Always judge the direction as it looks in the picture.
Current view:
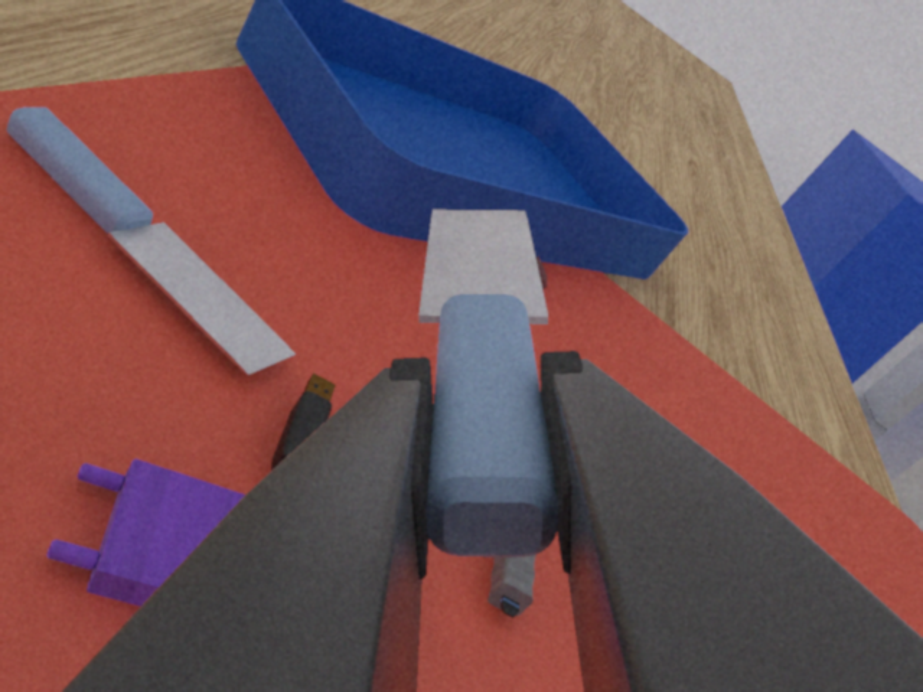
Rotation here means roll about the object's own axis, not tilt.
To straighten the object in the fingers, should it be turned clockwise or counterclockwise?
Counterclockwise

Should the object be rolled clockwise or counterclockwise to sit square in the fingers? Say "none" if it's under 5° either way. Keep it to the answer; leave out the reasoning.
none
